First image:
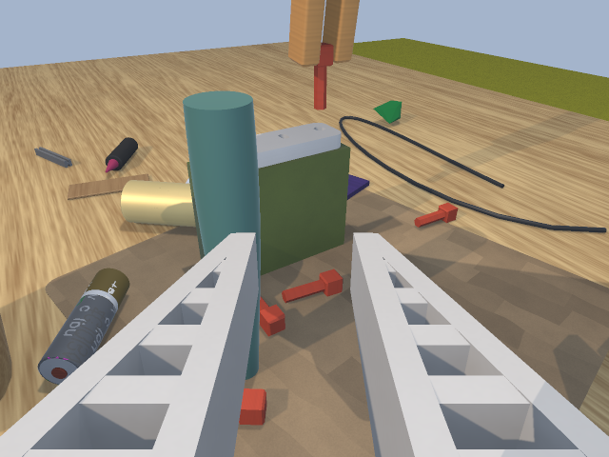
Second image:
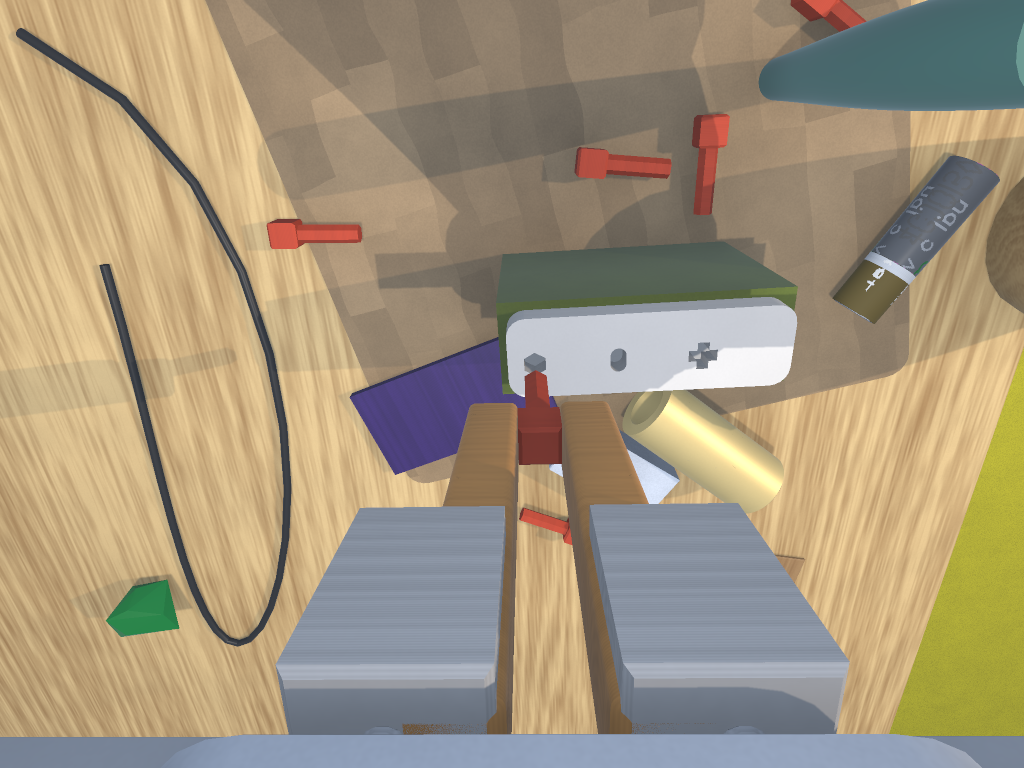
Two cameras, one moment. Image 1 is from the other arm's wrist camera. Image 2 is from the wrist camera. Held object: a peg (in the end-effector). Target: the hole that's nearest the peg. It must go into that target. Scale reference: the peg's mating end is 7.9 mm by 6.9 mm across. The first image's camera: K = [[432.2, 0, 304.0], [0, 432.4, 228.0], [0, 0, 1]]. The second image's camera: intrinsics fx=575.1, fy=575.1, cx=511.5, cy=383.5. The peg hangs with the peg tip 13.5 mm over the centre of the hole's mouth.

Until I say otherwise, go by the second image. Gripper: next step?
It's lined up and straight, so push it straight in.
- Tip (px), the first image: (320, 108)
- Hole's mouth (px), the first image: (319, 128)
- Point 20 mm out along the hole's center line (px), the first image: (320, 98)
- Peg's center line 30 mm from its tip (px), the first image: (320, 59)
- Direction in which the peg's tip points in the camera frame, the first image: [0.01, 0.85, 0.52]
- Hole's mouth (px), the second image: (535, 364)
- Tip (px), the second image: (535, 381)
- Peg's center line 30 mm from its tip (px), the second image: (539, 430)
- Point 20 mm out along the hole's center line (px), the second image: (536, 390)
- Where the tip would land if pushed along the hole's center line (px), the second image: (534, 364)
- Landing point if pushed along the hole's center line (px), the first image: (319, 128)
